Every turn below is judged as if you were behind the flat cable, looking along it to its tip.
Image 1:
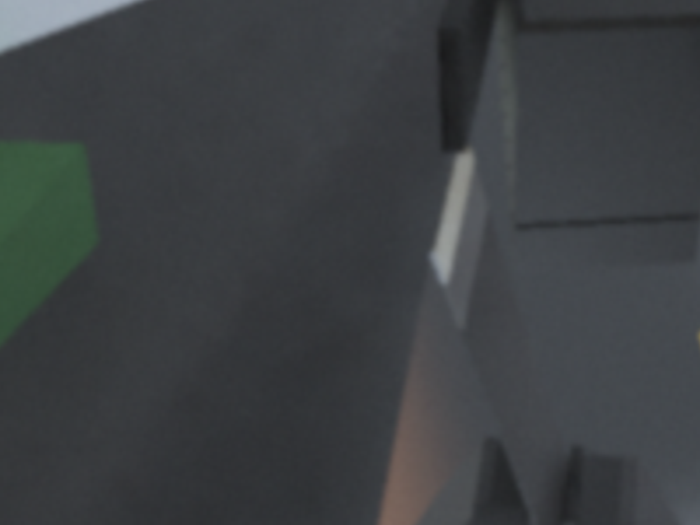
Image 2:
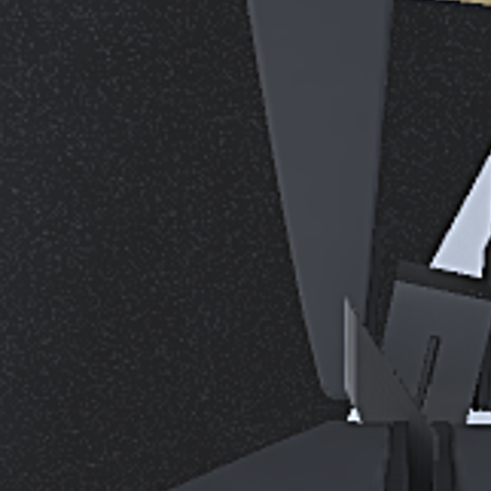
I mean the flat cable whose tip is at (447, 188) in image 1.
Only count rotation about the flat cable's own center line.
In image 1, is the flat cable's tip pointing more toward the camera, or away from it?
Toward
